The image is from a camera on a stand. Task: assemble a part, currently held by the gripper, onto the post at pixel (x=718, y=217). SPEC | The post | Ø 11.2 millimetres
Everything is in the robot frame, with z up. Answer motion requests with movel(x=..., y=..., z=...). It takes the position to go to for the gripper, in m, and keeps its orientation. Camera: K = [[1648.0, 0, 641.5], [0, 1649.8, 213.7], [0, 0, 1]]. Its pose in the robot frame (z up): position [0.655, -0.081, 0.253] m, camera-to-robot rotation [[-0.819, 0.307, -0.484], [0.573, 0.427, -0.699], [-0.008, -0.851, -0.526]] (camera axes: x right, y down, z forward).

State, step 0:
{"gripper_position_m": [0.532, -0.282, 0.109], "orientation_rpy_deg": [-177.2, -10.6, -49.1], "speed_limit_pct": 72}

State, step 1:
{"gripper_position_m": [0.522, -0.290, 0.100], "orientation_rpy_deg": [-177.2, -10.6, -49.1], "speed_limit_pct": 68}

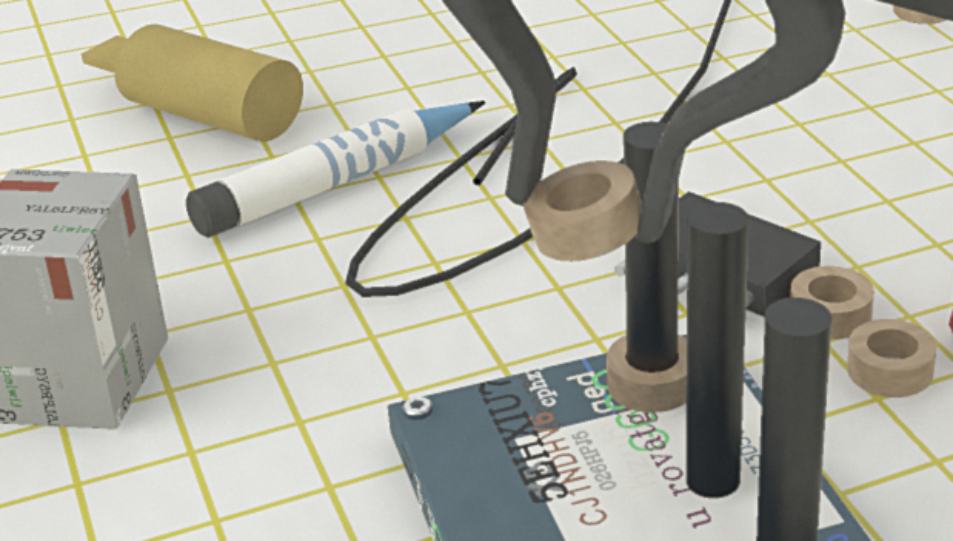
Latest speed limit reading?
68%
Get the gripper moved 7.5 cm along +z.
movel(x=0.522, y=-0.290, z=0.175)
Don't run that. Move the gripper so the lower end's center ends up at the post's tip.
movel(x=0.496, y=-0.287, z=0.094)
